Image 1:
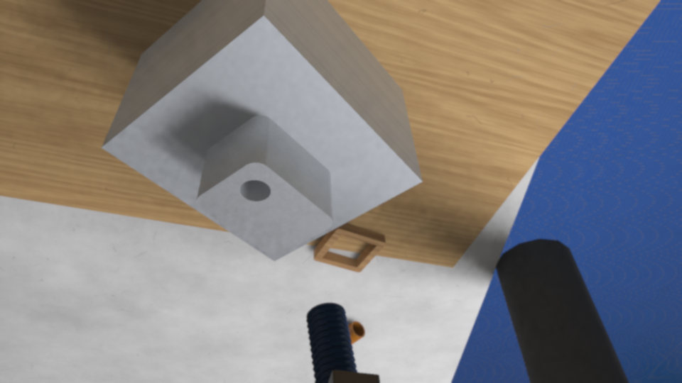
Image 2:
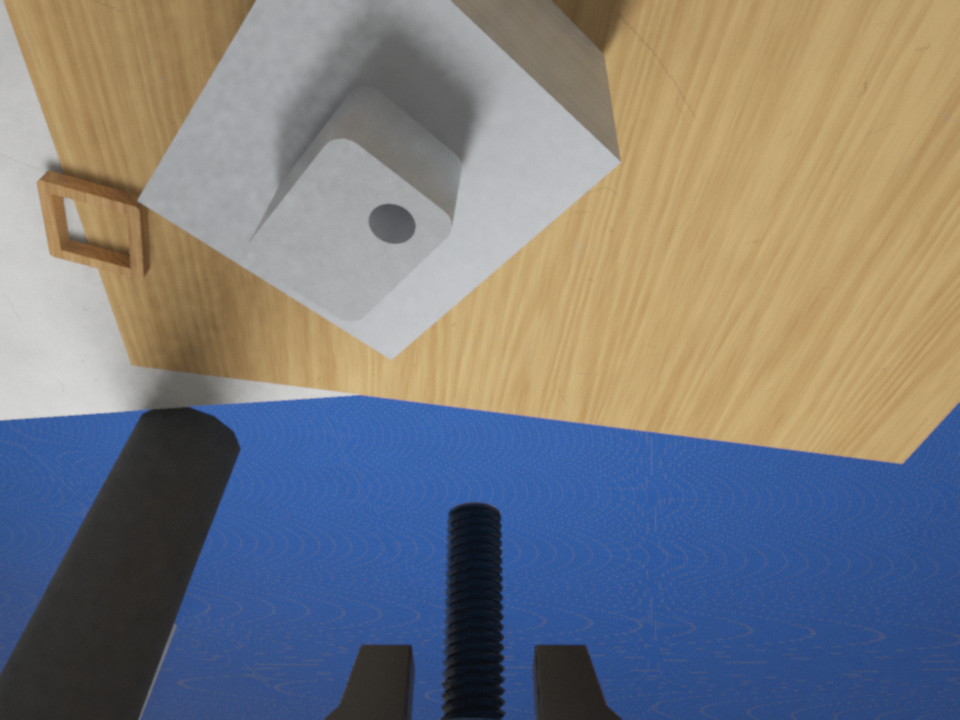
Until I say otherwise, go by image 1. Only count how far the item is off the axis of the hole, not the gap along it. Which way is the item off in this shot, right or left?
It's off to the right.

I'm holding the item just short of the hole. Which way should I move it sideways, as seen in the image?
Left.

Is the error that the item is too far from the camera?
No

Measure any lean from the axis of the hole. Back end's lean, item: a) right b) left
a

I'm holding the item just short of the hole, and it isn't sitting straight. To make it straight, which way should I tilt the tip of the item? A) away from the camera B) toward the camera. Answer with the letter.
B

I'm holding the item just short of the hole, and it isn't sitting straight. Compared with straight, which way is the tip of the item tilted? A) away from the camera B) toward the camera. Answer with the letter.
A
